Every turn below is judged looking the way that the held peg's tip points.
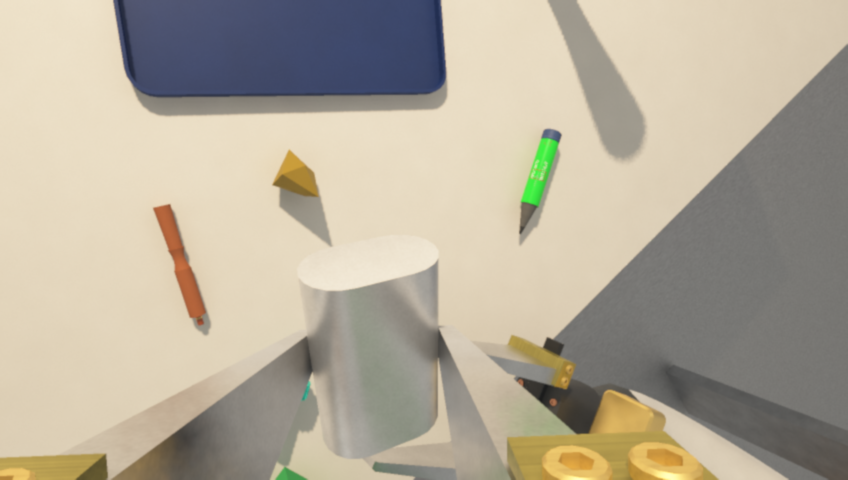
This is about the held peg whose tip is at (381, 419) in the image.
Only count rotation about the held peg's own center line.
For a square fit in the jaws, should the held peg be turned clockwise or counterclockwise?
clockwise
